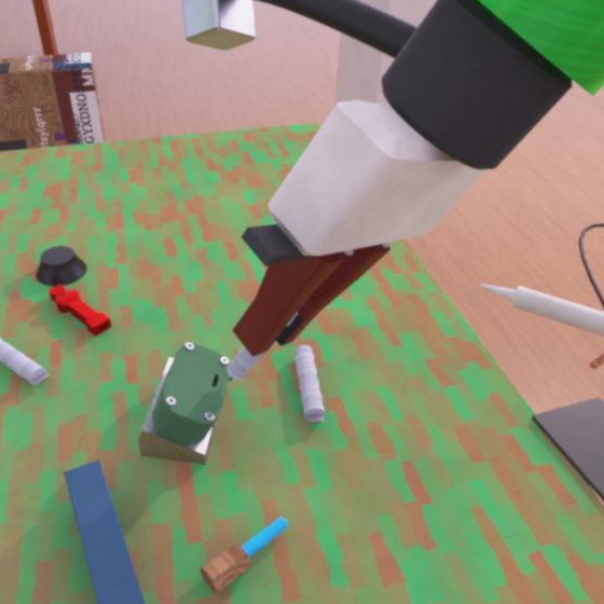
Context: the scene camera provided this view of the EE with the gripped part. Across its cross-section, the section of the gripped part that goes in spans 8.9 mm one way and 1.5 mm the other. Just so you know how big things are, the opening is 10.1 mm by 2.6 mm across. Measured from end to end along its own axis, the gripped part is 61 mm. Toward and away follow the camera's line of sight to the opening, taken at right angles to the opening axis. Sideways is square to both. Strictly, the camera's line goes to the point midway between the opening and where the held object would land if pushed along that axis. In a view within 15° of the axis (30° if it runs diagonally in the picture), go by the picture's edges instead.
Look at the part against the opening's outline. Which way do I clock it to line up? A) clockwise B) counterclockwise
B
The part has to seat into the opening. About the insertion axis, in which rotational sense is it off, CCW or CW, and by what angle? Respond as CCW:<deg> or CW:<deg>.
CW:11
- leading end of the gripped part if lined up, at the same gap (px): [219, 373]
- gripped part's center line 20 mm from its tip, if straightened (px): [244, 355]
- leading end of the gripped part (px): [231, 377]
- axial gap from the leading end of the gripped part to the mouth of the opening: 6 mm
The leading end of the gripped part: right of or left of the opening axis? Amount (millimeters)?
right, 7 mm
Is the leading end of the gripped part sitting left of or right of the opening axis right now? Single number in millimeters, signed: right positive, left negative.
7
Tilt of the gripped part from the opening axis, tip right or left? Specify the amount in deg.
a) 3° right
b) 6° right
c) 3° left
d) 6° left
d
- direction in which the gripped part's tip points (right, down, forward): [-0.50, 0.65, 0.58]
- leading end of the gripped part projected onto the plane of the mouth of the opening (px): [227, 384]
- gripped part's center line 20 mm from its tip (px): [248, 355]
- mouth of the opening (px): [215, 380]
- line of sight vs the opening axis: 43°
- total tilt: 8°
